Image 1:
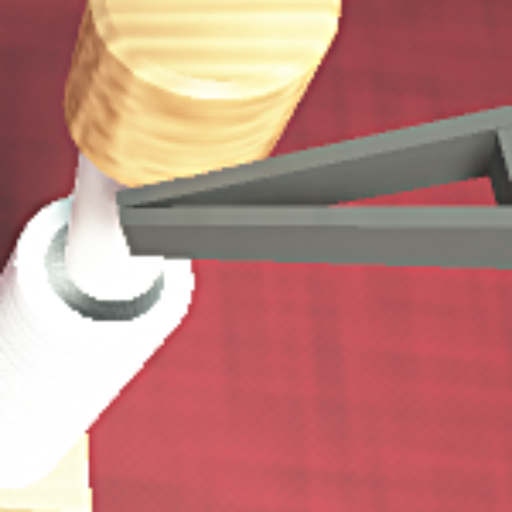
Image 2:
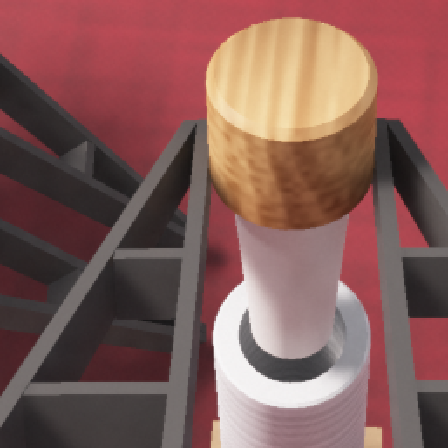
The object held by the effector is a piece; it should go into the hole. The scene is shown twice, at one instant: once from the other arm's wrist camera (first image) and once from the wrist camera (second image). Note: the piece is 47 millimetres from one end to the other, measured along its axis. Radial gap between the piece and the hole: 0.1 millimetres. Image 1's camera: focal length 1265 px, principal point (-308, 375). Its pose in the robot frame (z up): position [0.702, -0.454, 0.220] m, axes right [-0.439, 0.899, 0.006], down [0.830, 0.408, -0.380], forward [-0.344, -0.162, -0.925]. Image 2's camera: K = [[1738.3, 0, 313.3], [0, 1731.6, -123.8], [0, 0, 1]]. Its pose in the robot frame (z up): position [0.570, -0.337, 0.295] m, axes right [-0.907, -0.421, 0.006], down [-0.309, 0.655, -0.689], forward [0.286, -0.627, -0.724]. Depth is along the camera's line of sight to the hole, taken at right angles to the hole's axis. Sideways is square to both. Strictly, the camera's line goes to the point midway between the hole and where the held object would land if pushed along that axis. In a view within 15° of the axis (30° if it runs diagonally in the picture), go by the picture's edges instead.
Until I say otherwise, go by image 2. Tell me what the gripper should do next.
Swing the piece's top 7° toward the viewer, pivoting on its lower end. Then push it straight in.
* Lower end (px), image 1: (111, 258)
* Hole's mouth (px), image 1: (105, 268)
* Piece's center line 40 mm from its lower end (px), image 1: (195, 44)
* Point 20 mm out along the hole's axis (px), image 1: (164, 179)
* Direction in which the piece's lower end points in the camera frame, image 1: [0.12, 0.38, 0.92]
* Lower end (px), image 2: (292, 324)
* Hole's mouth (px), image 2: (292, 333)
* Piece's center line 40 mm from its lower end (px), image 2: (291, 113)
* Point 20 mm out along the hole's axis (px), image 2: (291, 252)
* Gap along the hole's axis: 2.4 mm
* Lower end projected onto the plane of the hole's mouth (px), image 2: (292, 333)
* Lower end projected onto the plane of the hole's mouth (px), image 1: (105, 268)
